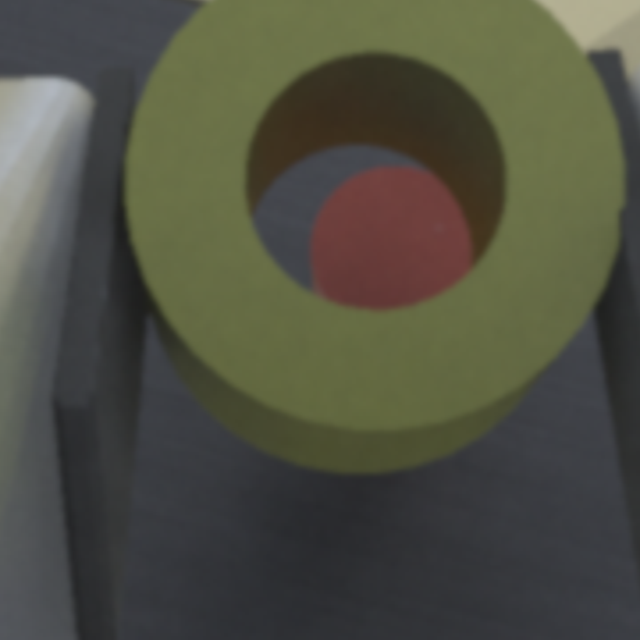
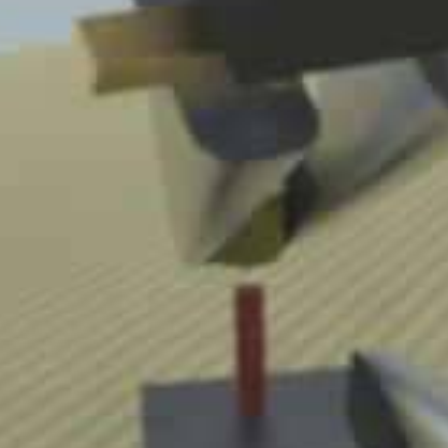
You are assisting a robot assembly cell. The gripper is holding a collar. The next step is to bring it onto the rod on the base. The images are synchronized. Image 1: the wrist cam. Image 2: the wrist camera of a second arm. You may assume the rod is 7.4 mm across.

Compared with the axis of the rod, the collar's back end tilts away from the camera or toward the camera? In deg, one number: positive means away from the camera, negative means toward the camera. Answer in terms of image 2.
1
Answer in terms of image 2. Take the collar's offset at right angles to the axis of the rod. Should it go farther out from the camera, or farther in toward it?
Farther out from the camera, 2 mm.
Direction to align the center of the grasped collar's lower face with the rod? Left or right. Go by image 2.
right
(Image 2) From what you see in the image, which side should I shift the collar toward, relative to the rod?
The right
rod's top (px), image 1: (395, 249)
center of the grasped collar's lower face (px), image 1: (358, 257)
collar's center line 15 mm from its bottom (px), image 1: (375, 183)
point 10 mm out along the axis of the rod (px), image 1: (399, 206)
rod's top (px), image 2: (248, 288)
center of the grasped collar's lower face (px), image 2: (244, 254)
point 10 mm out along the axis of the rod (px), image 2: (247, 248)
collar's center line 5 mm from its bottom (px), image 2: (244, 234)
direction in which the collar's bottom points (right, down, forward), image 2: [0.05, 0.89, 0.46]
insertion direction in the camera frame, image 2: [0.08, 0.88, 0.47]
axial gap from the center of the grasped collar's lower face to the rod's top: 9 mm
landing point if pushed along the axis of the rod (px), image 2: (245, 292)
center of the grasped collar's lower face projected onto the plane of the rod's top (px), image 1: (357, 293)
